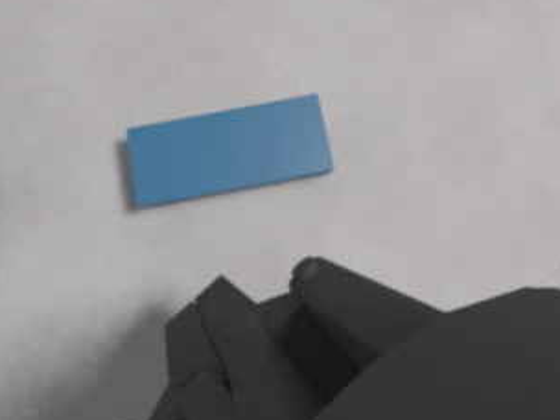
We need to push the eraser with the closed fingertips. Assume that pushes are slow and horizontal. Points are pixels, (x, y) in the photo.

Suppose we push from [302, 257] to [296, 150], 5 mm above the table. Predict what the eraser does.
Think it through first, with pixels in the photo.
In the photo, it goes mostly up.
The center of mass is at [229, 152].
The push's line passes right of the center of mass.
Pushing up, right of the center of mass, turns it counterclockwise.
Answer: It slides, and turns counterclockwise by about 35° (seen from above).
